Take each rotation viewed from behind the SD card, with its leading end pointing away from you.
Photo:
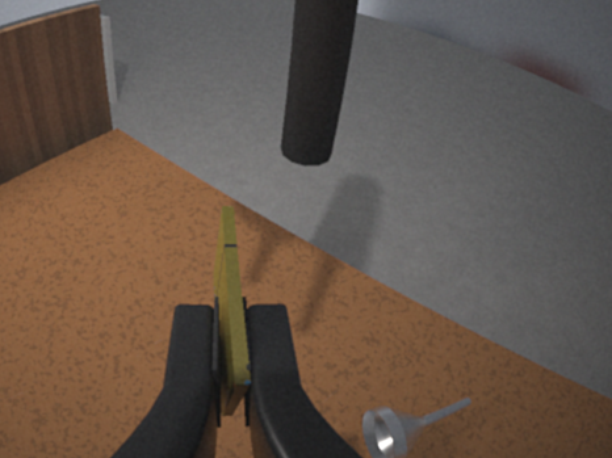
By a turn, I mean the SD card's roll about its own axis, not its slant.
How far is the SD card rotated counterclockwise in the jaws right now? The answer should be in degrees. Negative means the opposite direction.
-5.9
